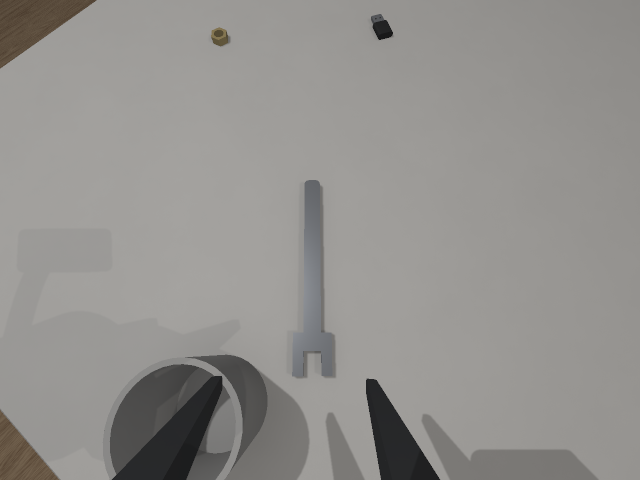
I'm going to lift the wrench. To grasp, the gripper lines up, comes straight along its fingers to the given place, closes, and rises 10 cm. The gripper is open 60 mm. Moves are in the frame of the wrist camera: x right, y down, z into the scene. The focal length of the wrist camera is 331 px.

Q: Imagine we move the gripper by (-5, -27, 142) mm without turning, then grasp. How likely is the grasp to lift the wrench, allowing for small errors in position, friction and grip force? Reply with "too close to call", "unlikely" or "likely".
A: likely

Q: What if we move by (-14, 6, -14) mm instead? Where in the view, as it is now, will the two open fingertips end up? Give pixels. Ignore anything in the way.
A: (174, 413) and (334, 415)

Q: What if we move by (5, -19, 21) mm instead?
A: (245, 323) and (370, 325)

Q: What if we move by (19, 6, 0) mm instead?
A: (267, 395) and (411, 398)

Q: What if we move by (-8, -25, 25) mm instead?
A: (220, 308) and (341, 310)

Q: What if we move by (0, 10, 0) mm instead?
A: (222, 405) and (366, 408)

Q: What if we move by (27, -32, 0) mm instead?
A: (286, 304) and (429, 306)

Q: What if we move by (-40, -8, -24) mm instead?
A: (85, 387) and (259, 390)

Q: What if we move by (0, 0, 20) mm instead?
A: (234, 364) and (360, 366)
